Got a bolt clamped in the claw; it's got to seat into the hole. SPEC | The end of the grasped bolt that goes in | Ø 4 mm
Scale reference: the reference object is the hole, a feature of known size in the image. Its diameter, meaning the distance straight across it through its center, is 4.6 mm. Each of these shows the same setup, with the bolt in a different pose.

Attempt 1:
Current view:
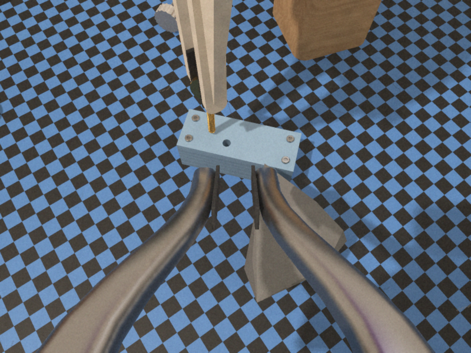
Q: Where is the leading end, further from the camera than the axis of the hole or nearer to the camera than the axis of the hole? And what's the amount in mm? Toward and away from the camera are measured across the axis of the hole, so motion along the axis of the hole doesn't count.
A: Further, 7.0 mm

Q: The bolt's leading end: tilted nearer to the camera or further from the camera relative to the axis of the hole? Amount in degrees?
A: 0°
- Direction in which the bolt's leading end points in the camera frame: [-0.01, 0.40, 0.91]

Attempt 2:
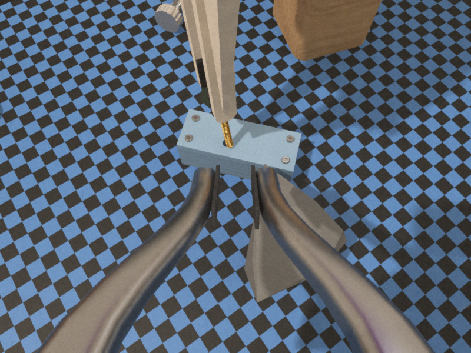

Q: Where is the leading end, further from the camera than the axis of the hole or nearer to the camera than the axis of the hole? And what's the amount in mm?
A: Nearer, 2.4 mm

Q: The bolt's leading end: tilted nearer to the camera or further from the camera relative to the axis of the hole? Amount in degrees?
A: Nearer, 9°
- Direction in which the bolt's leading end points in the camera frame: [0.13, 0.53, 0.84]

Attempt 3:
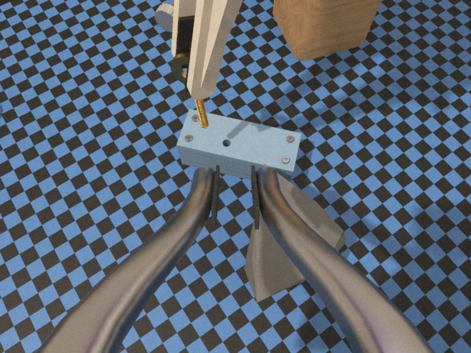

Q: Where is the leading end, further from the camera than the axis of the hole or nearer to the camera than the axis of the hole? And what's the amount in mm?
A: Nearer, 3.0 mm

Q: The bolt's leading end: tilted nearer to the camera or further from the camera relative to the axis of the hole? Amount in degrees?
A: Nearer, 6°
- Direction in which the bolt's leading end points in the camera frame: [0.07, 0.48, 0.88]

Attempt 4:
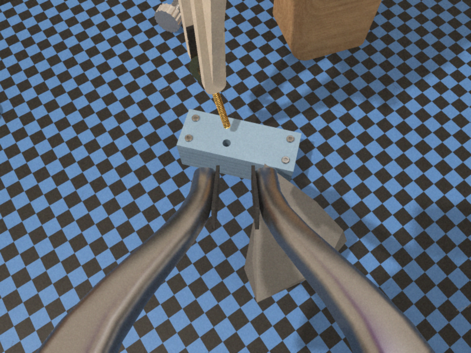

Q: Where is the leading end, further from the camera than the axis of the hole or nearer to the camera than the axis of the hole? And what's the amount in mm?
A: Further, 6.5 mm

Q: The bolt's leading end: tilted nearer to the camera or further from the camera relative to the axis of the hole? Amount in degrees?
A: Nearer, 17°
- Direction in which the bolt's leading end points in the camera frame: [0.24, 0.62, 0.74]

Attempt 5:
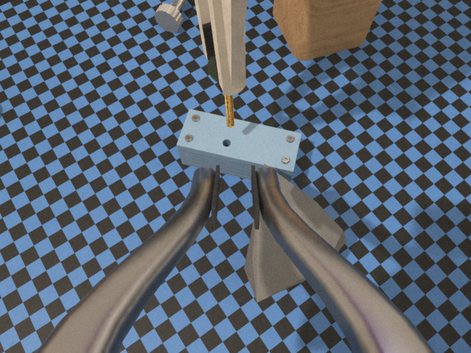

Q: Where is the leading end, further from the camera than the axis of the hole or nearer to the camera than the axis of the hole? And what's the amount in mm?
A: Further, 1.3 mm

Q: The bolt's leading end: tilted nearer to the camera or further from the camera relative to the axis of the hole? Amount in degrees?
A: Nearer, 9°
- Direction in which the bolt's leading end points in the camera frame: [0.03, 0.53, 0.85]

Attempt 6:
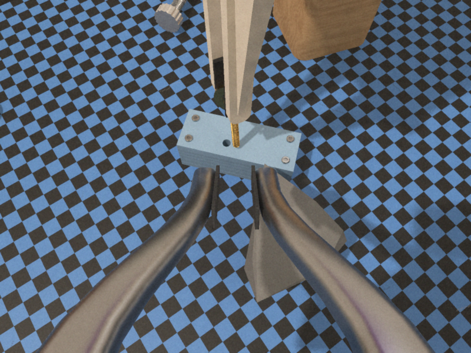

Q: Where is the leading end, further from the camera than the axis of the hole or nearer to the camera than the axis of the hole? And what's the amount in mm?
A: Nearer, 2.8 mm

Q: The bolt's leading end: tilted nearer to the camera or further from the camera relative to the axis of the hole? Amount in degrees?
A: Nearer, 7°
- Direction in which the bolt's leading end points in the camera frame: [0.05, 0.50, 0.87]
